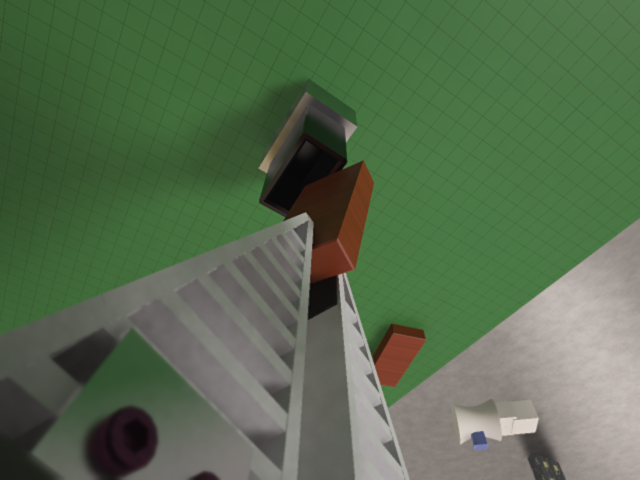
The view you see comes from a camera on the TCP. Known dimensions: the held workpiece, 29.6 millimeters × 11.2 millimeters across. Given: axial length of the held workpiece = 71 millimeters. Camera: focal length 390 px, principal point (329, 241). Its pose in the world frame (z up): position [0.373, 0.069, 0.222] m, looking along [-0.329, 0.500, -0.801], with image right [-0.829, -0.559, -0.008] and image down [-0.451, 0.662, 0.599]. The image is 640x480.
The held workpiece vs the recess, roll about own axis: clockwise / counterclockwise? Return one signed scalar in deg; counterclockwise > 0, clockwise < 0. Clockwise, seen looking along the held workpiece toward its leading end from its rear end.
-28

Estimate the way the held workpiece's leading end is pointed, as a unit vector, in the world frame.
[-0.21, 0.01, -0.98]

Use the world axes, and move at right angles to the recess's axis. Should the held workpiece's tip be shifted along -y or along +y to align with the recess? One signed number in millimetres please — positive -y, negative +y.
-10

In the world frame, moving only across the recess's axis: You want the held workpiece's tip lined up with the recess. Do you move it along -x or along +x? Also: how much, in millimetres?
+x, 14 mm

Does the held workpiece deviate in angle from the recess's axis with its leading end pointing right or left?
Right

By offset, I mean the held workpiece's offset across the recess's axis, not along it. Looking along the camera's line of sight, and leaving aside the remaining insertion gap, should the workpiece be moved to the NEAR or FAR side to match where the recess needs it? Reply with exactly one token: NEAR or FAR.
FAR

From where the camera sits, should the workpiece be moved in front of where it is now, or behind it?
behind

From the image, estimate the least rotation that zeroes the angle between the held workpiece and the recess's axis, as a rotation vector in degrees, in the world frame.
[-1, -12, 0]

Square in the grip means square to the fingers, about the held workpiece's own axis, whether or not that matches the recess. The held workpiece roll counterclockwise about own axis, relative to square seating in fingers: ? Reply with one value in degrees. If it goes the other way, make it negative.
-6

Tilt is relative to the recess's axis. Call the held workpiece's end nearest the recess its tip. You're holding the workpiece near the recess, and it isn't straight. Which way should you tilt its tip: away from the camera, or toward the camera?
toward

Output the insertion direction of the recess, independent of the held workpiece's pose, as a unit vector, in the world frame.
[0.00, 0.00, -1.00]

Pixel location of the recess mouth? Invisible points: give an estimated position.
(301, 182)

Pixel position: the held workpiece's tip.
(339, 184)

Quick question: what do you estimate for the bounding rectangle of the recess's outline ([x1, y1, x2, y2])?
[266, 142, 338, 217]

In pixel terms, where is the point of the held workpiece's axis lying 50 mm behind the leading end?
(316, 236)

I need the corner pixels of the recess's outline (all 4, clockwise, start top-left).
(306, 142), (338, 162), (297, 217), (266, 200)

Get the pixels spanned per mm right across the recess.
2.2

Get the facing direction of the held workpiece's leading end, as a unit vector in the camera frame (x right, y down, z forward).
[0.18, -0.48, 0.86]

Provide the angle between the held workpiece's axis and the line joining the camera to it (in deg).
23°

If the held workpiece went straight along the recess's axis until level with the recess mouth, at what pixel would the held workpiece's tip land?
(339, 181)

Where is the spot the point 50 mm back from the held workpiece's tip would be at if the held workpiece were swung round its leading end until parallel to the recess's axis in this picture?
(340, 252)

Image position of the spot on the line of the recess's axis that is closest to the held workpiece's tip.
(301, 185)
